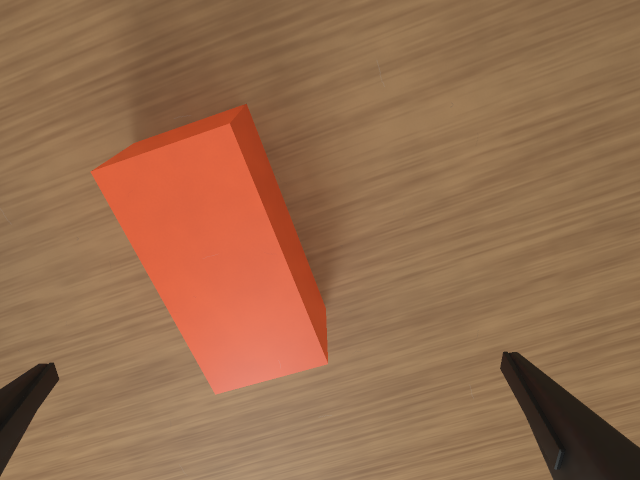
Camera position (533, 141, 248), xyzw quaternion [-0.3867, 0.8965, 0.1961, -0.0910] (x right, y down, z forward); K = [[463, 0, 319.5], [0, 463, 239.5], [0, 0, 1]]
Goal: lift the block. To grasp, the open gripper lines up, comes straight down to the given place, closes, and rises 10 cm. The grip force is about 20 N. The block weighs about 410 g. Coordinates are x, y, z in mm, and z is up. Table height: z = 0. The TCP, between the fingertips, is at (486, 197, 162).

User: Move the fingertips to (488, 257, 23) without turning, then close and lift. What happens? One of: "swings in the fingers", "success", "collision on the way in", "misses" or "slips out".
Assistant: success
